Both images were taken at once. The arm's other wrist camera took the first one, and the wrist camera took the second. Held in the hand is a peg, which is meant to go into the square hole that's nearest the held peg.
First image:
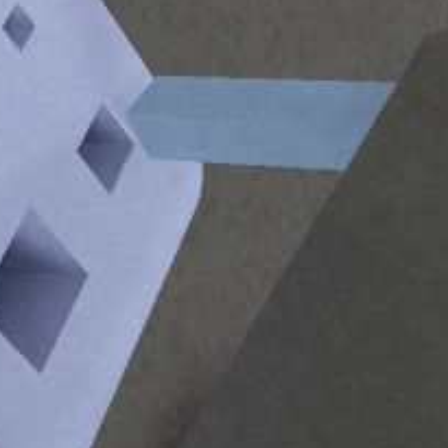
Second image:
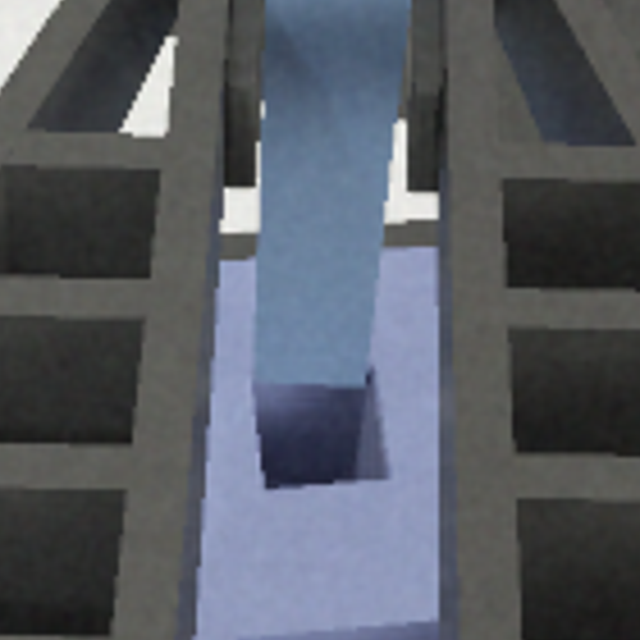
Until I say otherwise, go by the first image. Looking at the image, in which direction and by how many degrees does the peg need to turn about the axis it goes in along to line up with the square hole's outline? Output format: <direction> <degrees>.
counterclockwise 9
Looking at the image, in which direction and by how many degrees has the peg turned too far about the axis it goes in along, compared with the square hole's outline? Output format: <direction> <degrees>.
clockwise 9
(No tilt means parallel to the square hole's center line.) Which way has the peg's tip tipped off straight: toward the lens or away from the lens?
Away from the lens, by 7°.
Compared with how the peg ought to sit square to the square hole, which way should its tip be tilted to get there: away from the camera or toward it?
Toward it
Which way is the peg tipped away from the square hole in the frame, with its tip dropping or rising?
rising
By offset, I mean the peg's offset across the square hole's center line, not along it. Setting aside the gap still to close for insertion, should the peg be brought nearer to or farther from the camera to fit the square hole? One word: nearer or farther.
nearer
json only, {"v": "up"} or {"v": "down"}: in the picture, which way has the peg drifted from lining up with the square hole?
{"v": "up"}
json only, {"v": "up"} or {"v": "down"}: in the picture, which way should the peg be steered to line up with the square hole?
{"v": "down"}
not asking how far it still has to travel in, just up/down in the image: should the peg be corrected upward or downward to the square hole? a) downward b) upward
a
